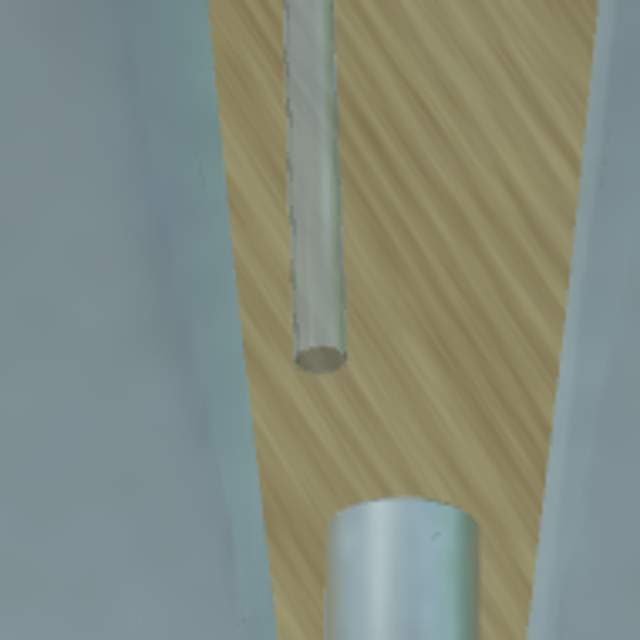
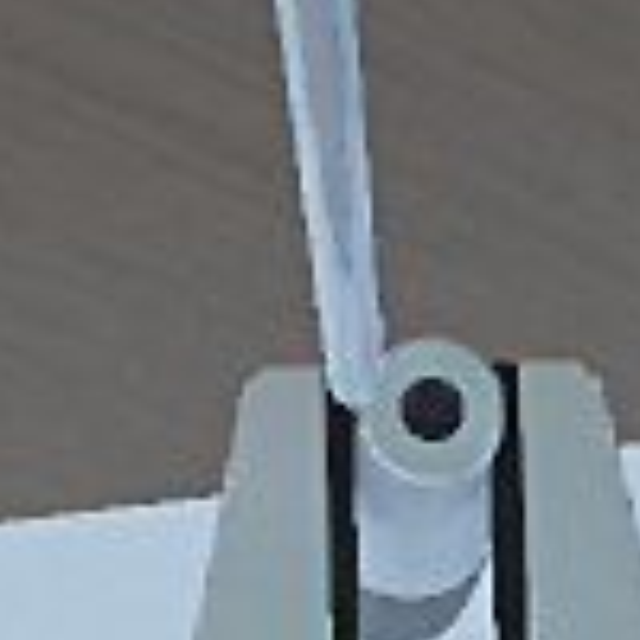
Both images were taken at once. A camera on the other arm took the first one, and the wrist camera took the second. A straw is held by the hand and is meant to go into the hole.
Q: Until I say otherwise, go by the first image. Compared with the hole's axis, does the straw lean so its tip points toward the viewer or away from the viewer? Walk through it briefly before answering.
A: Tip at (320, 360)
20 mm back along its center line: (312, 128)
If it were straight, that would be at (323, 116)
The difference has a component of 11.7 px away from the viewer
At about 7.71 px/mm, that's 11.7 / 7.71 = 1.5 mm
Its back end leans asin(1.5 / 20) = 4° that way, so its tip points toward the viewer
Answer: toward
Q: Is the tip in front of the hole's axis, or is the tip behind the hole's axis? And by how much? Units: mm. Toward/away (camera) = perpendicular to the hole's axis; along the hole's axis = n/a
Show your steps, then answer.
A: Tip at (320, 360), hole at (402, 525)
Gap along the axis ≈ 13.0 mm
Pushed straight in, it lands at (318, 527)
Its miss has a component of 2.5 px away from the viewer
Scale that way ≈ 5.38 px/mm
Offset = 2.5 / 5.38 = 0.5 mm
Answer: 0.5 mm behind
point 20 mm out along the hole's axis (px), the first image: (402, 271)
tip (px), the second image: (356, 379)
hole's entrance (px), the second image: (432, 409)
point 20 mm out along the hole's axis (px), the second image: (443, 367)
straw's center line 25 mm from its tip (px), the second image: (346, 293)
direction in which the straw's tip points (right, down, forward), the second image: [0.05, 0.39, 0.92]
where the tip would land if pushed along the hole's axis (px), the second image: (352, 406)
